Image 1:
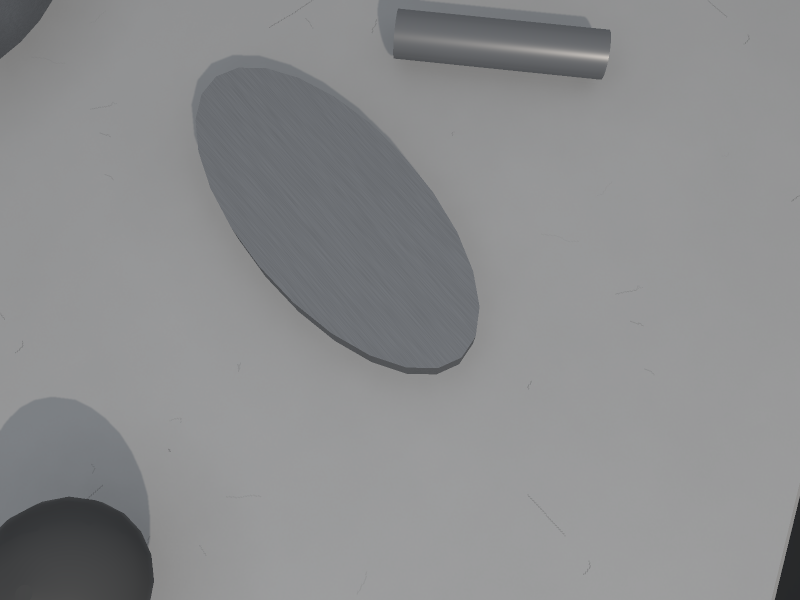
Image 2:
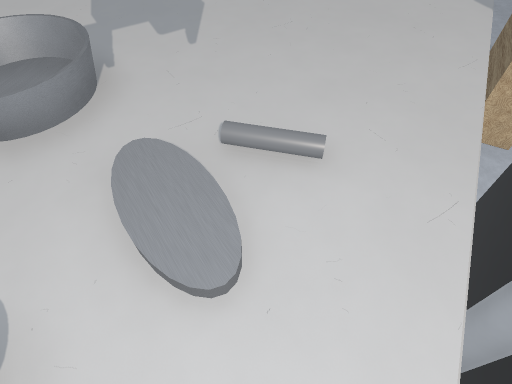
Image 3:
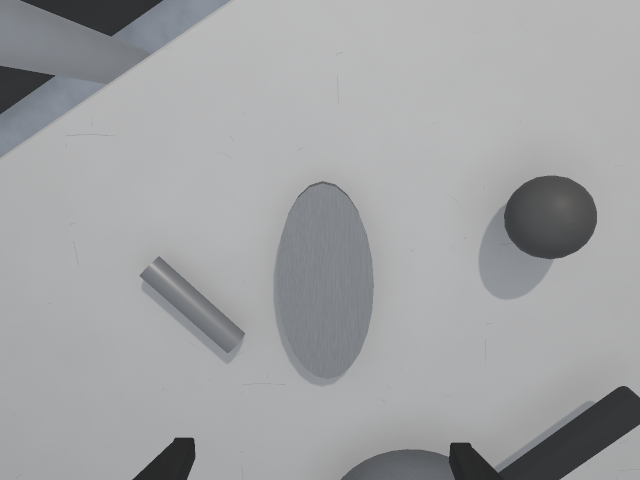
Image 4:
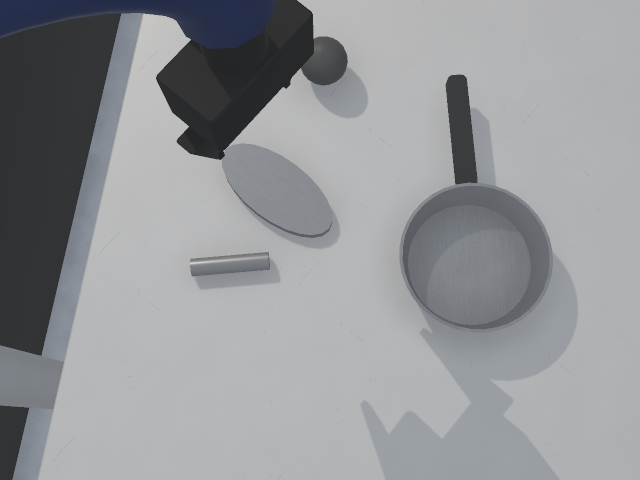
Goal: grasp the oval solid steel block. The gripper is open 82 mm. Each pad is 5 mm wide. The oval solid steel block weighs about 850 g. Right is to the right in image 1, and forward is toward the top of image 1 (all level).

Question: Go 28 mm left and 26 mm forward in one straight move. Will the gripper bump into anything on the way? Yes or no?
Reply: No
